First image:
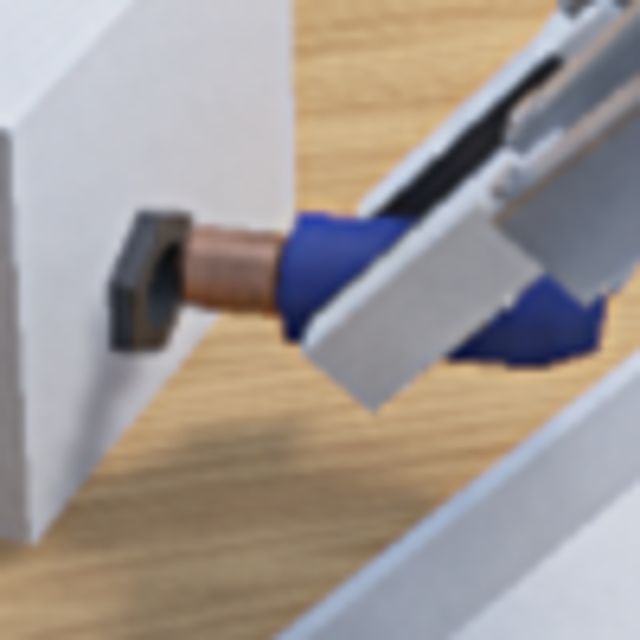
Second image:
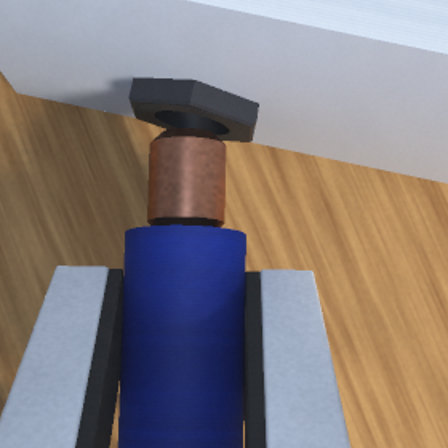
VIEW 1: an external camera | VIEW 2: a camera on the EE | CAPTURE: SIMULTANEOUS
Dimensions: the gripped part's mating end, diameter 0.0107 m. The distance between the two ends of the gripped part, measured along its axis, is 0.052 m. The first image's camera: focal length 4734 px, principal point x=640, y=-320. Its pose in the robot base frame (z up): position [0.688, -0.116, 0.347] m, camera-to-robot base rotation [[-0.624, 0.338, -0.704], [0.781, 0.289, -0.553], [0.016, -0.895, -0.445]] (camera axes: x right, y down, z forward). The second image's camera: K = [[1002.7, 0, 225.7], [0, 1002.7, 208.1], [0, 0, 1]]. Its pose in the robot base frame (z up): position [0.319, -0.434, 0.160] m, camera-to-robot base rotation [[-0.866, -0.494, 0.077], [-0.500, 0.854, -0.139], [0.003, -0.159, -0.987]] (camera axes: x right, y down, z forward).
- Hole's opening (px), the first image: x=165, y=284
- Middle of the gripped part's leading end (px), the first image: x=183, y=265
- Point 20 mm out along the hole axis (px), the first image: x=313, y=319
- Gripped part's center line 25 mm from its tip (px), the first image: x=383, y=287
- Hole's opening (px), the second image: x=191, y=122
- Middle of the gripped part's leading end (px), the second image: x=188, y=134
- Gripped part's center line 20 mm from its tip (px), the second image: x=184, y=277
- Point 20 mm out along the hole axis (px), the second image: x=161, y=259
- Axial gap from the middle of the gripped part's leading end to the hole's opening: 3 mm
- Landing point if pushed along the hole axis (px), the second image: x=192, y=117
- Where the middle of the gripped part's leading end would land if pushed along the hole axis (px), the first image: x=164, y=261
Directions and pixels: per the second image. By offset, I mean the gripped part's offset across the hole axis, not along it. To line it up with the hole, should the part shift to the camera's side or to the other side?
the other side
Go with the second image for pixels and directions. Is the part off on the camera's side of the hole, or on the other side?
the camera's side
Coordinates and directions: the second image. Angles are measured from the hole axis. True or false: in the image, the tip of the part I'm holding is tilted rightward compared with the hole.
False
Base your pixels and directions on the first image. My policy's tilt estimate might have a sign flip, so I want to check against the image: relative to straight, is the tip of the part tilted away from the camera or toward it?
The tip is tilted toward the camera.
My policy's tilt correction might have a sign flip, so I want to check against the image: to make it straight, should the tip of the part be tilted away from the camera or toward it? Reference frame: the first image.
The tip should be tilted away from the camera.
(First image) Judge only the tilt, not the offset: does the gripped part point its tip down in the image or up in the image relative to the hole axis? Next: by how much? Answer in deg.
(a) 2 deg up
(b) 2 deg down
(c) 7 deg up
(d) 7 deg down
d
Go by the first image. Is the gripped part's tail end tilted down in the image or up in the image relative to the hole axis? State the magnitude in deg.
7 deg up
